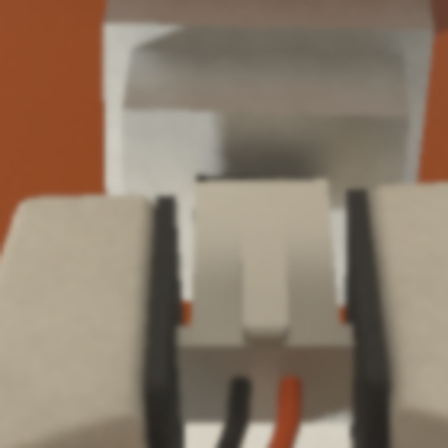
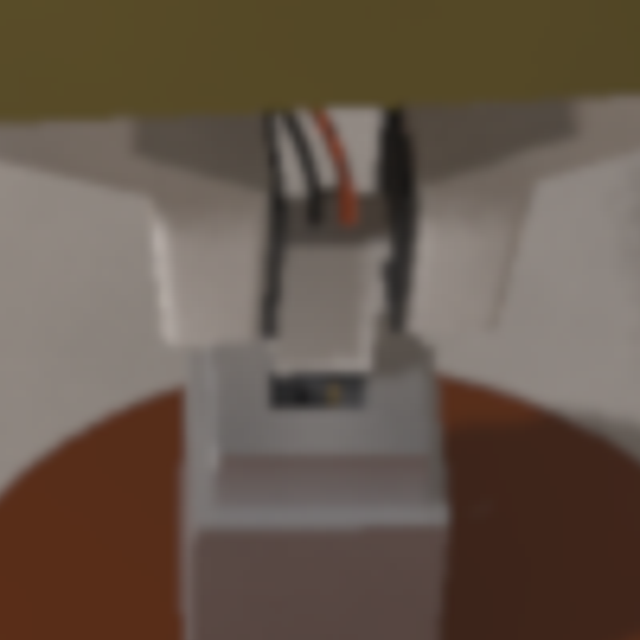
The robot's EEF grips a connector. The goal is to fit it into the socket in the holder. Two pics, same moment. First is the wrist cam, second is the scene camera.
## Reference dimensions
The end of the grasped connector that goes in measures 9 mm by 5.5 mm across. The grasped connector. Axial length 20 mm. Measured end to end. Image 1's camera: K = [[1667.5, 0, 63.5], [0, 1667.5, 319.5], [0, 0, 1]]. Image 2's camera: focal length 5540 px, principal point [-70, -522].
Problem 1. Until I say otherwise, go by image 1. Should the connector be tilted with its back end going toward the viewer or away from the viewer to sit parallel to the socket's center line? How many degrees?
1° away

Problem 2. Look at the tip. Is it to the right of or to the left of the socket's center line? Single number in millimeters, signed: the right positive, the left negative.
0.1

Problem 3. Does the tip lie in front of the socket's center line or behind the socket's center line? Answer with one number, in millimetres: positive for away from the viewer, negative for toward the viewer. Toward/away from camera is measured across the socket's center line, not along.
-1.7
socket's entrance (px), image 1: [260, 211]
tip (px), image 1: [261, 212]
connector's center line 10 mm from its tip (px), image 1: [263, 294]
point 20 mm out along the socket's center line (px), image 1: [256, 389]
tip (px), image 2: [319, 350]
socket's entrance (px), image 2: [318, 382]
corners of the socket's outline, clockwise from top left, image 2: [267, 356], [367, 355], [370, 408], [269, 408]
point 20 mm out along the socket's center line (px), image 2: [326, 255]
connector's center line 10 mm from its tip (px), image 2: [325, 284]
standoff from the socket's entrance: 2.7 mm
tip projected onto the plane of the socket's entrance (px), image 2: [318, 366]
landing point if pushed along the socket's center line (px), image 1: [261, 191]
